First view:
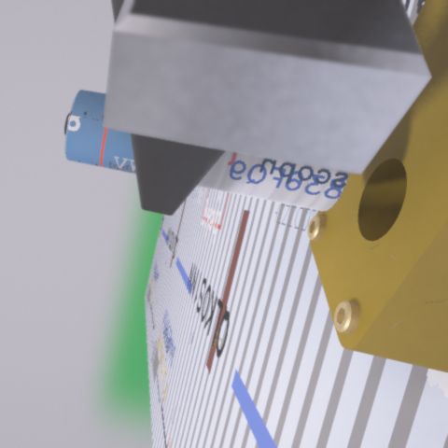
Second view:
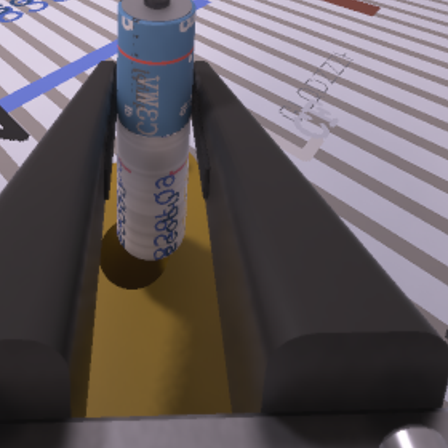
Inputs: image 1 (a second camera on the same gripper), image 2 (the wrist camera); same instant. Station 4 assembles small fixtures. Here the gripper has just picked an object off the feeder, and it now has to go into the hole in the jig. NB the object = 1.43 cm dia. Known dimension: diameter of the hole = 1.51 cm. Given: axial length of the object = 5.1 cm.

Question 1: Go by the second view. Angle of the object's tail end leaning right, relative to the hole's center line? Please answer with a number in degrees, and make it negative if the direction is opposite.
1
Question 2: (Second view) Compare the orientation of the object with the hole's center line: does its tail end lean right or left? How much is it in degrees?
1° right
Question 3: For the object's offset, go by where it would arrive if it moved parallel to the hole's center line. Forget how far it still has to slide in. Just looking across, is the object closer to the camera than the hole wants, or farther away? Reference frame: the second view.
closer
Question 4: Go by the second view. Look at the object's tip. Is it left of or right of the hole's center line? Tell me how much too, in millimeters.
3.6 mm right
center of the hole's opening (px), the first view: (380, 200)
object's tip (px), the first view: (335, 173)
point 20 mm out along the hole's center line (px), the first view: (264, 178)
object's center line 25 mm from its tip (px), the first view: (198, 148)
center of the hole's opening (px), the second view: (134, 250)
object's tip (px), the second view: (151, 225)
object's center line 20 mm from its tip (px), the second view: (153, 144)
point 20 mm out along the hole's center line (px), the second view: (133, 172)
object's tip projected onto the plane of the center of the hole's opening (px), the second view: (150, 255)
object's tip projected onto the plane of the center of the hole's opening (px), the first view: (380, 181)
